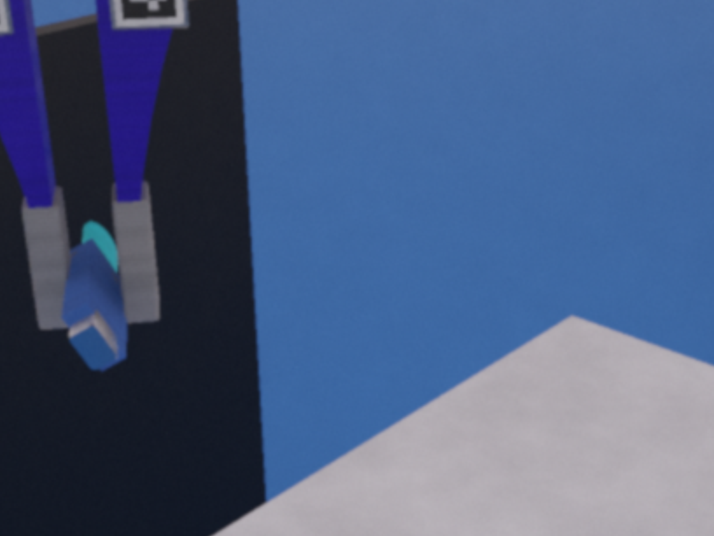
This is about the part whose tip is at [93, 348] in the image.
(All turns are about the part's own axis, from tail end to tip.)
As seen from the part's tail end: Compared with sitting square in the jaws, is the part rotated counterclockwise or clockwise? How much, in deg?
Clockwise, 27°

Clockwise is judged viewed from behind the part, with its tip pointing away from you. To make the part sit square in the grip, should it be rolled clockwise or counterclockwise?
Counterclockwise

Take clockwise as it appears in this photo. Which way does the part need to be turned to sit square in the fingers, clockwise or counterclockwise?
Clockwise

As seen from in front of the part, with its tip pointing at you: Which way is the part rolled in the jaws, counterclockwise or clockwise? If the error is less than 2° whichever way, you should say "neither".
Counterclockwise

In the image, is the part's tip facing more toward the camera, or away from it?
Toward
